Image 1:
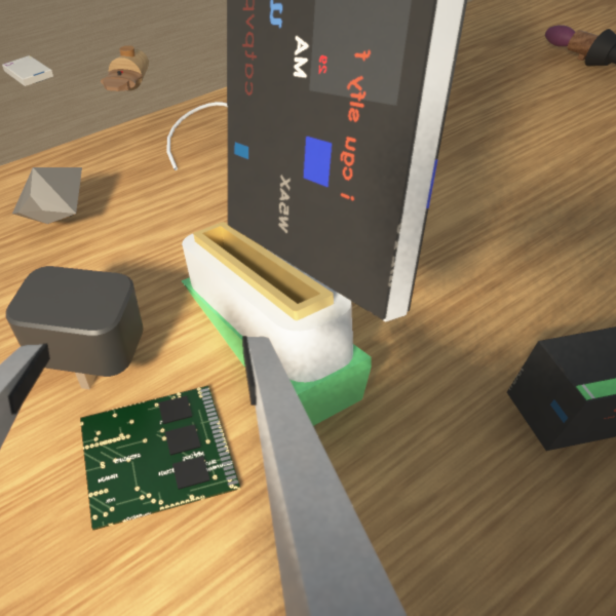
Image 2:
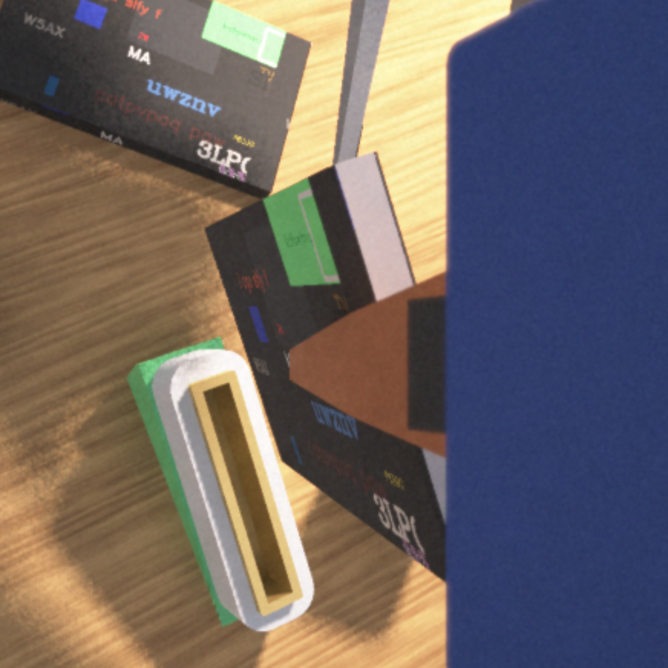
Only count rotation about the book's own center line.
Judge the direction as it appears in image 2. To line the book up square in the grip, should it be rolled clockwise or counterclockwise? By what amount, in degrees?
Clockwise, 20.6 degrees

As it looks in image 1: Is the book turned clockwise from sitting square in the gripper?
No

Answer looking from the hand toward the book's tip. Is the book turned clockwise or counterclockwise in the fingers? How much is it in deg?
Counterclockwise, 20.6 degrees

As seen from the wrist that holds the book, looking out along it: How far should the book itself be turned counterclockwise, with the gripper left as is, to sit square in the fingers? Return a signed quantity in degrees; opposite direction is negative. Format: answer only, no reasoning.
-20.6

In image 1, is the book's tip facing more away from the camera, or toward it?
Away
